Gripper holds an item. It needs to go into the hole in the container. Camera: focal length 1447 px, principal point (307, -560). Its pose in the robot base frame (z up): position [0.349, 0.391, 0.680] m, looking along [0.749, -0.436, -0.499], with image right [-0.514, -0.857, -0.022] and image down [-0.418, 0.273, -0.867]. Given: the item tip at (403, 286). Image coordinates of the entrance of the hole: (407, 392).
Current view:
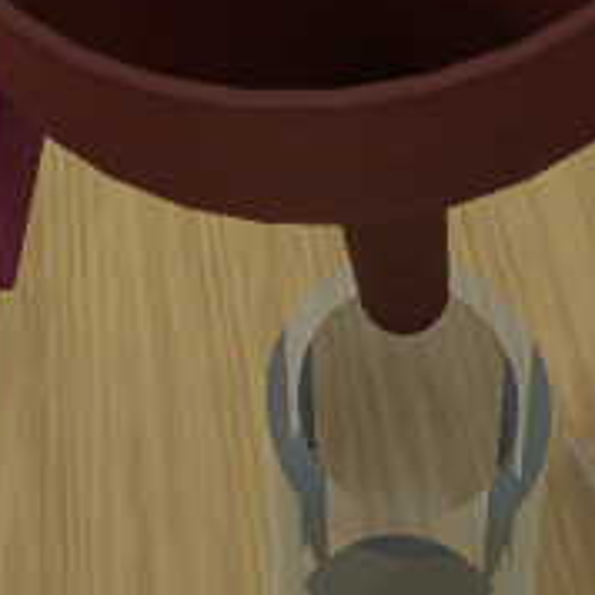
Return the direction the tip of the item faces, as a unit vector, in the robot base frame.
[0.02, -0.11, -0.99]

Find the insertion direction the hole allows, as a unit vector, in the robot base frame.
[0.00, 0.00, -1.00]

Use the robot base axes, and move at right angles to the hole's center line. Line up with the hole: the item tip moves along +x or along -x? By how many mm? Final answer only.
2 mm -x

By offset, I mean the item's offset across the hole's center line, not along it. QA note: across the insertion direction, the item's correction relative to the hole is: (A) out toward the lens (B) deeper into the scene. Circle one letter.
A

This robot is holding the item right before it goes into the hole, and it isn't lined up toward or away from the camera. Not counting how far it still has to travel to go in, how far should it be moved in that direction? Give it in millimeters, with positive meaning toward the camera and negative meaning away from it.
+2 mm

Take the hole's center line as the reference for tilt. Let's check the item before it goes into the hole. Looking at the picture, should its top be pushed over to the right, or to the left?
Right

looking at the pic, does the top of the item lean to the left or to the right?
left

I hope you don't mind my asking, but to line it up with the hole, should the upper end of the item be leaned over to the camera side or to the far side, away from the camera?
Far side

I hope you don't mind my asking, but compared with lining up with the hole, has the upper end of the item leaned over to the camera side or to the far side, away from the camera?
Camera side
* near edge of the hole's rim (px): (405, 518)
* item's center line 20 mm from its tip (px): (384, 155)
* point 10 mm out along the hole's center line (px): (409, 328)

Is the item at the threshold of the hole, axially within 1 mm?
no
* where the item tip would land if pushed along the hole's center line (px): (402, 371)
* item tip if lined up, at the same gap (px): (409, 307)
